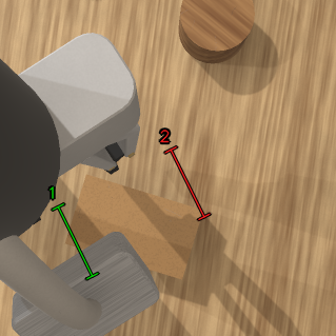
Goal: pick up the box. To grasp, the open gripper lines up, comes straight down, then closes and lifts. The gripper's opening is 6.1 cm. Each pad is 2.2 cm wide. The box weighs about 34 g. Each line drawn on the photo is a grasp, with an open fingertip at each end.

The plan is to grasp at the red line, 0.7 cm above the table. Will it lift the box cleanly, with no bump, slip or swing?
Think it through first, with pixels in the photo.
Open fingertips: (170, 149) and (204, 216)
Way in: a finger hits the box at (194, 223).
Answer: No
